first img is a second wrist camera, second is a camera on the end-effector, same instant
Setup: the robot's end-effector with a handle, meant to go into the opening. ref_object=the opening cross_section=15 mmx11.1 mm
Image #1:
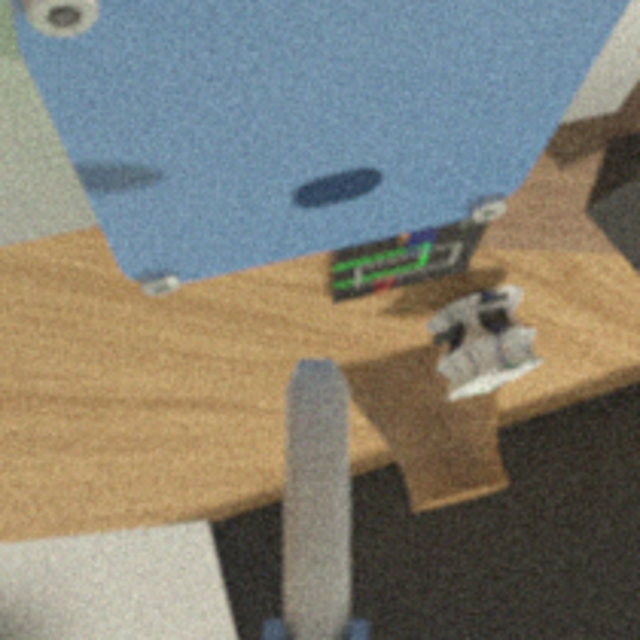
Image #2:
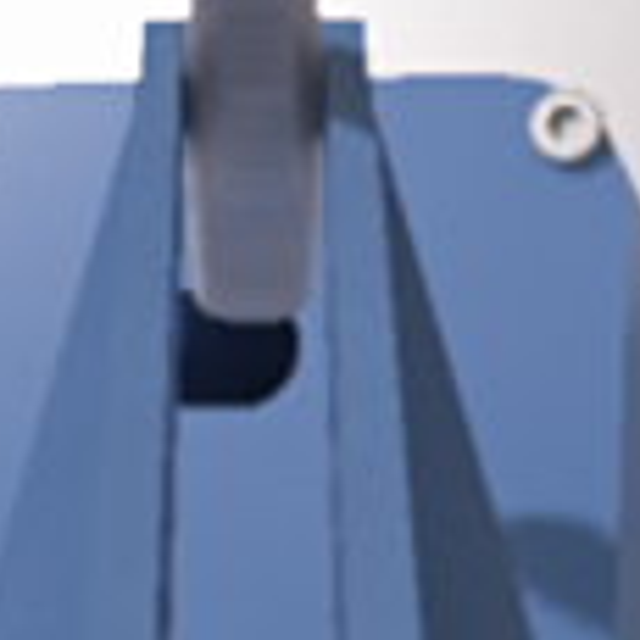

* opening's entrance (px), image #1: [337, 188]
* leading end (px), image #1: [317, 360]
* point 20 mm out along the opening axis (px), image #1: [371, 309]
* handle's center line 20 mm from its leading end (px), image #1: [316, 495]
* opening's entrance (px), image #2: [219, 348]
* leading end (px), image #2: [253, 300]
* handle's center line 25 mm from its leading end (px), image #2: [253, 194]
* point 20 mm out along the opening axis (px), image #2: [154, 295]
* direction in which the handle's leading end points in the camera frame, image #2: [0.00, 0.37, 0.93]
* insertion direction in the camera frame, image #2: [0.26, 0.29, 0.92]
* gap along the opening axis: 26.2 mm
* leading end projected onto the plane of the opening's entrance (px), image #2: [329, 369]
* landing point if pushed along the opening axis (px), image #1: [273, 197]
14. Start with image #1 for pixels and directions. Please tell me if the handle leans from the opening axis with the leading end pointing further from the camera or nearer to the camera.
nearer
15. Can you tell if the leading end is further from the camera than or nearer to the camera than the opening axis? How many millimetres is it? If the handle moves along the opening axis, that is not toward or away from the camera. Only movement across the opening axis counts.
nearer, 3.4 mm
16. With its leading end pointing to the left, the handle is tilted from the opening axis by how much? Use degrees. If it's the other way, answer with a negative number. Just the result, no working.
-15.2
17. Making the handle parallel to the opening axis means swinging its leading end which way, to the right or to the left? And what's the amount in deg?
left, 15.2°
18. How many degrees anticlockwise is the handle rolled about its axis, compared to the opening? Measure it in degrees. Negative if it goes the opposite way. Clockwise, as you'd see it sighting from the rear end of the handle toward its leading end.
4.4
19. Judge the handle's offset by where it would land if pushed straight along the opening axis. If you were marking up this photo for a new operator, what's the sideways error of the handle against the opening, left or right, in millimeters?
Left, 9.9 mm
